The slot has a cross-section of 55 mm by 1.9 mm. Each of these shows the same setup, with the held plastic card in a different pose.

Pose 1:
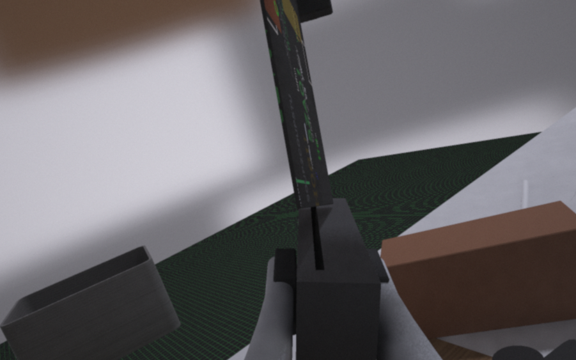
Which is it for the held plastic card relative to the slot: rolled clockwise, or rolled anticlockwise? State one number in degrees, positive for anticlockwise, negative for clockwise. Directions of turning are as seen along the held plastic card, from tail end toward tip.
-10
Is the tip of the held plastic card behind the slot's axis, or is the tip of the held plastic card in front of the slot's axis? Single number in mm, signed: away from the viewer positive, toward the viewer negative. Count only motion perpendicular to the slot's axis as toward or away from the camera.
-2.4
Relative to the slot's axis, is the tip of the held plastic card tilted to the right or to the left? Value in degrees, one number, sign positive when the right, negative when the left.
12
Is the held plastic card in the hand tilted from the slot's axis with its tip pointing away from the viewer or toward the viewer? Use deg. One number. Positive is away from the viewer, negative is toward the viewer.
-15

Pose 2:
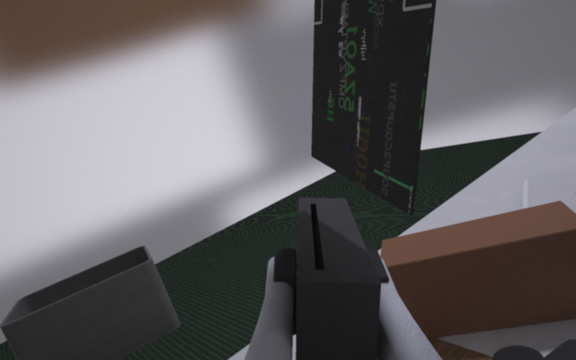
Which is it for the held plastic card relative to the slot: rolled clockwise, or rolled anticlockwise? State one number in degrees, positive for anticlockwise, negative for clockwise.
21
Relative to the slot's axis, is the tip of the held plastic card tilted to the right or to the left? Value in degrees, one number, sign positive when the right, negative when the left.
0
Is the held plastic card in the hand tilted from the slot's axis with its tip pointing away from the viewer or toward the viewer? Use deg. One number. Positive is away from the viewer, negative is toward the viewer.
5

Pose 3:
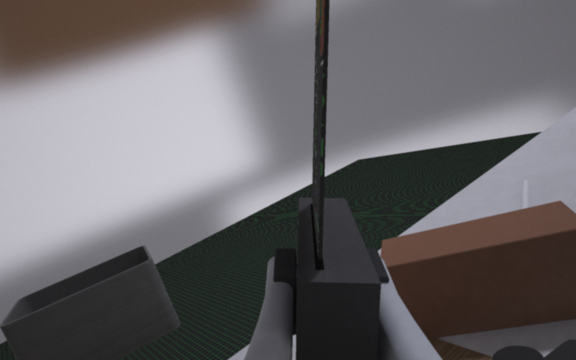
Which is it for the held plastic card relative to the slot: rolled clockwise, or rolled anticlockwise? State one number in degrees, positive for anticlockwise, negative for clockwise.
0
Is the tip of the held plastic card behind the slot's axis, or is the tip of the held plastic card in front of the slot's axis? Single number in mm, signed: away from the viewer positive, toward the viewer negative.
0.0
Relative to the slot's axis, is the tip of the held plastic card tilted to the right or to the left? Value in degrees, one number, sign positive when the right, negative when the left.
0
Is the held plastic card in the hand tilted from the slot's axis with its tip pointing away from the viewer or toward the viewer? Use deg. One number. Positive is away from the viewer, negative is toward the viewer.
0

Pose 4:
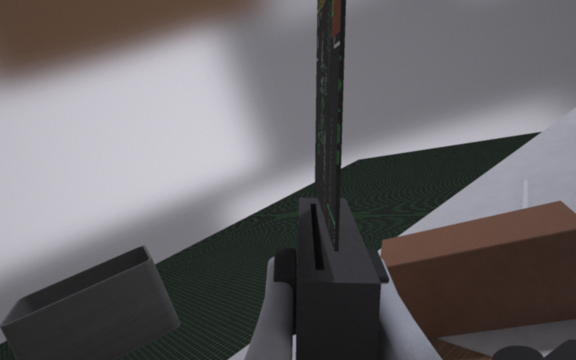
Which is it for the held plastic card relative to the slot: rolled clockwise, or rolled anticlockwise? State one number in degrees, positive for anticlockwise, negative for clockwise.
2
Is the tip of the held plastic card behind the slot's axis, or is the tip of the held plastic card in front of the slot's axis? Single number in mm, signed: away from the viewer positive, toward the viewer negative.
-2.8
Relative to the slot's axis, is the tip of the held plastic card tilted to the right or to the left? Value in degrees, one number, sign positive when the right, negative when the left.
0
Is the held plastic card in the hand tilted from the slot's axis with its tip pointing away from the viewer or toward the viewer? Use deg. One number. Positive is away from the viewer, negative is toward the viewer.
1

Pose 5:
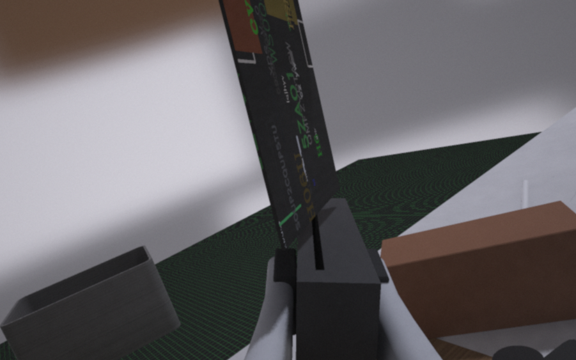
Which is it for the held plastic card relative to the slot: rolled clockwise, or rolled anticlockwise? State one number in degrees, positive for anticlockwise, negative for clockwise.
-18
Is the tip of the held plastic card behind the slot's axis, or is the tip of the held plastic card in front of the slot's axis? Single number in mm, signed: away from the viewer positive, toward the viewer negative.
0.0
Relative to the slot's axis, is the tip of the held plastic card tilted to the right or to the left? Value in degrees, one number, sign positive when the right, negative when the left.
14
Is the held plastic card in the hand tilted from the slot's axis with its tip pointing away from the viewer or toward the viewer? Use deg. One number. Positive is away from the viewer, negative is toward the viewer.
-2

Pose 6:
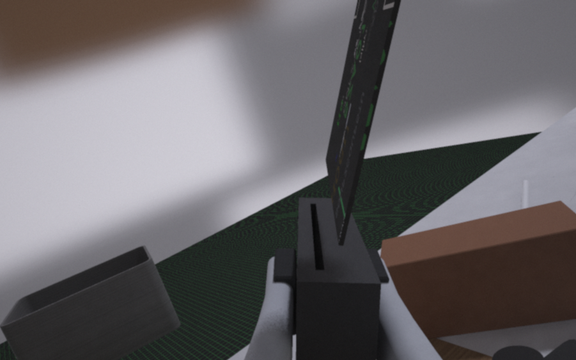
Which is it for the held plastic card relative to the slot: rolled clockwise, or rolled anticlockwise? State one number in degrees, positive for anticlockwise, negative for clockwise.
0
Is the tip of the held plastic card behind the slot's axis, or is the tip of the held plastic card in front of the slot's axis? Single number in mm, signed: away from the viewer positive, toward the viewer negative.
-11.5
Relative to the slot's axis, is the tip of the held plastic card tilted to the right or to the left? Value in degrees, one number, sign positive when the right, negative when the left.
-9
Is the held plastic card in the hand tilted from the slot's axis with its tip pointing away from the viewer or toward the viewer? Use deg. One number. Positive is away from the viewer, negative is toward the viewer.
7

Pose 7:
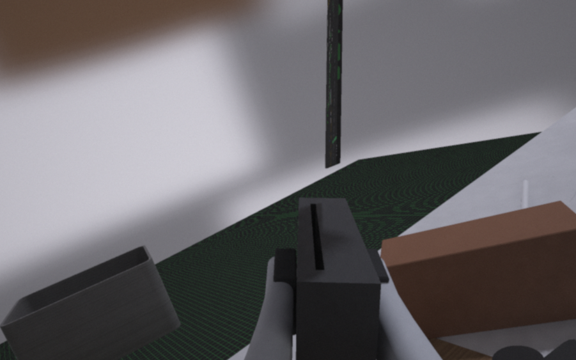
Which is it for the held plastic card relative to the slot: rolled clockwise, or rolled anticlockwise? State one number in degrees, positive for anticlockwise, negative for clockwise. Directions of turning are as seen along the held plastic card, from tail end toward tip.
-1
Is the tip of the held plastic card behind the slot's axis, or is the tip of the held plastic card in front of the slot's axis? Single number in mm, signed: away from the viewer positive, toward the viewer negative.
6.5
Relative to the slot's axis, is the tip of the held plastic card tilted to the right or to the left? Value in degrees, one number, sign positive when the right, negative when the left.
1
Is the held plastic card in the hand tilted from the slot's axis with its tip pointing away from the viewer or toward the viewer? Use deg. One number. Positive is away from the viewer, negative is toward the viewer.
-11

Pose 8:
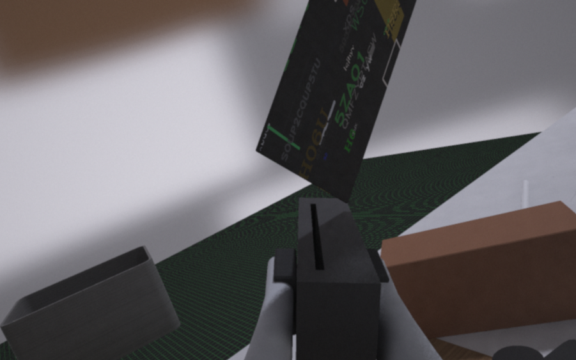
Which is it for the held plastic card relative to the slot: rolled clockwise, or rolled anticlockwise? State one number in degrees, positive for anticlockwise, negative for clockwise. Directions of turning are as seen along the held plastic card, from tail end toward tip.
-31
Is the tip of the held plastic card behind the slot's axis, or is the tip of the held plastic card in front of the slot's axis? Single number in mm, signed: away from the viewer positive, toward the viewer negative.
-2.3
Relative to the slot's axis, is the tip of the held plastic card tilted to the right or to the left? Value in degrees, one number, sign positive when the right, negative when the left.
-18
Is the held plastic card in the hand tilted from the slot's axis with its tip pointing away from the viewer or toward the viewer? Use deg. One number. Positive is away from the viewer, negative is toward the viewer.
-18
